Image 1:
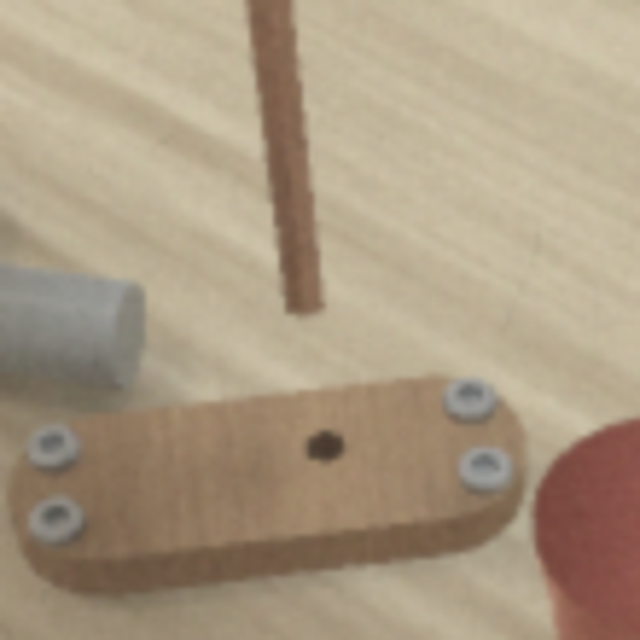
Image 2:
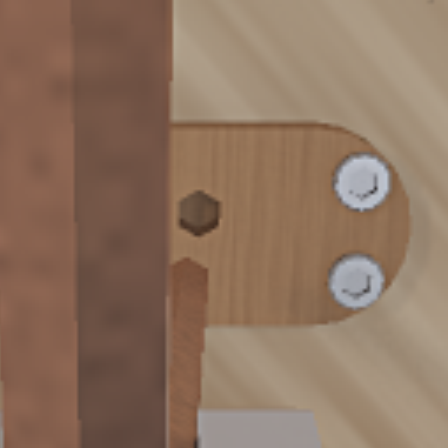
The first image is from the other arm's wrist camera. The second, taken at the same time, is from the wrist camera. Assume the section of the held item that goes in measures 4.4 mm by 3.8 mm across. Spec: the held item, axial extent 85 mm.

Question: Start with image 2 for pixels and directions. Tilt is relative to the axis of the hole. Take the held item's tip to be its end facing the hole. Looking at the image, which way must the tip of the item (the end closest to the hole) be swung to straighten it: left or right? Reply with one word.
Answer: left
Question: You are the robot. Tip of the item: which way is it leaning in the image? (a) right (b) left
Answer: a
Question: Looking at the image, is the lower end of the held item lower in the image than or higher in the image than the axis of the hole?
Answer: lower
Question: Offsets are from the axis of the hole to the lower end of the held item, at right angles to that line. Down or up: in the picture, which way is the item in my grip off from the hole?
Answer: down
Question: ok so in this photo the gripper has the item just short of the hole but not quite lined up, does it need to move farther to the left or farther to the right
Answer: farther to the right
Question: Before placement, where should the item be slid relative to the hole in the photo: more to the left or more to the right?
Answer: It should be slid more to the right.
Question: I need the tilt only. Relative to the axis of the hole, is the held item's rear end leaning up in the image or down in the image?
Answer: up
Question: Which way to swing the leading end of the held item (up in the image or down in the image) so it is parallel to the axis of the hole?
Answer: up
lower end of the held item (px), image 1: (304, 304)
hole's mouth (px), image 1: (325, 446)
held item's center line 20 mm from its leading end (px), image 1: (284, 132)
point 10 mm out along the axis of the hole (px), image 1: (321, 382)
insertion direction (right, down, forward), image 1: [0.03, 0.52, 0.85]
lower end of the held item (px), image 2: (186, 281)
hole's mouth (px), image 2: (198, 213)
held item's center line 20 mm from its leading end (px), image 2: (178, 331)
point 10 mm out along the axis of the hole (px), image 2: (199, 232)
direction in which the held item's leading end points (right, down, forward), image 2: [0.05, -0.33, 0.94]
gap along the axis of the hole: 22.9 mm
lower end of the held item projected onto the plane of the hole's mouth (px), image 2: (186, 230)
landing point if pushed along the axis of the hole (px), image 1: (316, 459)
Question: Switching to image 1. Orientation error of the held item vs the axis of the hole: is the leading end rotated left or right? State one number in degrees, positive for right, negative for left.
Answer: +2
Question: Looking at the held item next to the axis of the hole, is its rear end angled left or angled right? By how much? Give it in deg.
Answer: 2° left
